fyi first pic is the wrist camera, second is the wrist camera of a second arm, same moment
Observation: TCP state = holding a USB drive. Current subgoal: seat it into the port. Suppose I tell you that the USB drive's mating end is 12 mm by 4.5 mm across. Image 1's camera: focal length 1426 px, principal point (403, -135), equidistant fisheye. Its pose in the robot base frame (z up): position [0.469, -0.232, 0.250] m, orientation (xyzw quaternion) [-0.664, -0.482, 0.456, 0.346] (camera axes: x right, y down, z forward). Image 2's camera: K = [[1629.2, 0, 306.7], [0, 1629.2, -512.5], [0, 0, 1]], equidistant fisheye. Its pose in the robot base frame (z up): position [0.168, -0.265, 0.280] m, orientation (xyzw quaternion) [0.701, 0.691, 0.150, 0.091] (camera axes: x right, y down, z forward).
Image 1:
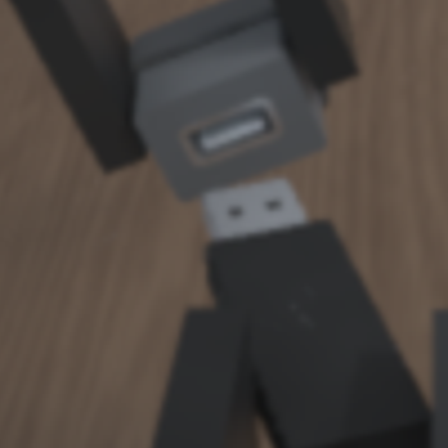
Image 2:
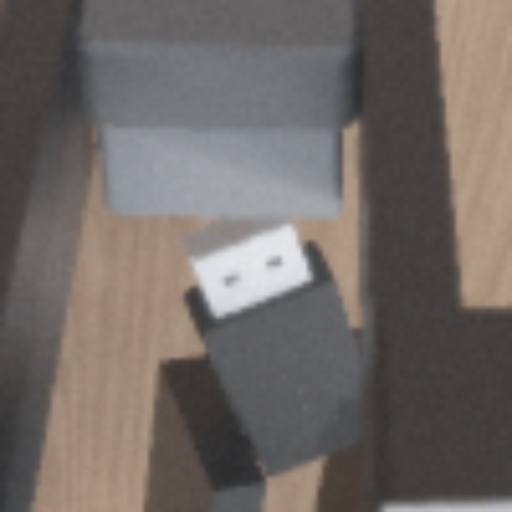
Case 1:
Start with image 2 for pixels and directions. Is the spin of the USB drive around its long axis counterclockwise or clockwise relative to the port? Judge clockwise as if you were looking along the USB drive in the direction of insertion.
clockwise

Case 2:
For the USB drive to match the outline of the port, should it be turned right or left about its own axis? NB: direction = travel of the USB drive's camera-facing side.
left

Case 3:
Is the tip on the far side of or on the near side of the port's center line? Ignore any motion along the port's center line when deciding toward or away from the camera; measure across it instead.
far side

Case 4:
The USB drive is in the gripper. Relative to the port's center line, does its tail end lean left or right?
right

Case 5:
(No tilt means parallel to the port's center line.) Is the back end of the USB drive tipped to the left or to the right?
right

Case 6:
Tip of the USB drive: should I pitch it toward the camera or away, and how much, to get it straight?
Away, 7°

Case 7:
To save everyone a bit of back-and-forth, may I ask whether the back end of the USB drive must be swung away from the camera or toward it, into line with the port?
Toward
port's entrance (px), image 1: (231, 132)
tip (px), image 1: (244, 197)
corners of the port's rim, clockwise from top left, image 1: (185, 134), (263, 103), (277, 130), (199, 160)
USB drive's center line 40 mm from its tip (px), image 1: (333, 392)
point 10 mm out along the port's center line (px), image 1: (232, 168)
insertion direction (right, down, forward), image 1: [-0.13, -0.34, 0.93]
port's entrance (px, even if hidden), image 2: (226, 160)
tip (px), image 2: (235, 229)
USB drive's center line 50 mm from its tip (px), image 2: (316, 432)
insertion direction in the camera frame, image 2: [0.00, -0.94, -0.35]
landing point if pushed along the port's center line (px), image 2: (232, 142)
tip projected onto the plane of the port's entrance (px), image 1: (242, 146)

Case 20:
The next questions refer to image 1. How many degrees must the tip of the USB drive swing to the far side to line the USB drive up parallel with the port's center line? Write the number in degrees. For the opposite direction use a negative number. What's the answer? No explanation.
3

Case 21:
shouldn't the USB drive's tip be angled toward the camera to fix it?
no
